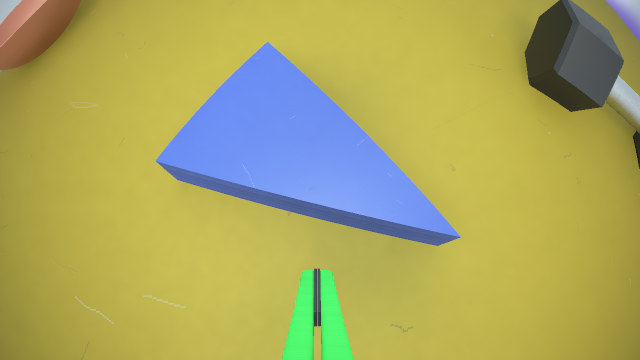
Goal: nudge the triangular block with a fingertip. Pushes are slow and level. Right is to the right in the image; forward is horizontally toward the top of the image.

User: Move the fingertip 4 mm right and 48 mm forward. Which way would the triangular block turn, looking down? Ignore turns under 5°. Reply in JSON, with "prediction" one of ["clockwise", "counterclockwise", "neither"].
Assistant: {"prediction": "counterclockwise"}

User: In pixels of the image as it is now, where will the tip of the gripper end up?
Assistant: (327, 150)

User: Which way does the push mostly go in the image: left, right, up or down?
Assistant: up

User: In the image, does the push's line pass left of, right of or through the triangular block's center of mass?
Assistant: Right of it

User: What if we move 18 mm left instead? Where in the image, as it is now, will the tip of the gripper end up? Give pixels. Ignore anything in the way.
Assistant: (264, 275)

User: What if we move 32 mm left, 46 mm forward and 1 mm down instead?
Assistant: (237, 156)
